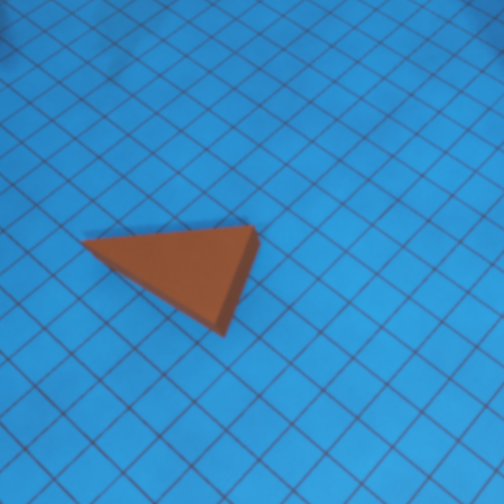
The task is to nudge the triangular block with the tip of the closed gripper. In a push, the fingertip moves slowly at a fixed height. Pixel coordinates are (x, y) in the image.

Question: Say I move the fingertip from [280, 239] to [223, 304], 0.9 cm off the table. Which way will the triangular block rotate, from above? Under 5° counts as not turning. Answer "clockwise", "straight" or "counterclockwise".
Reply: clockwise
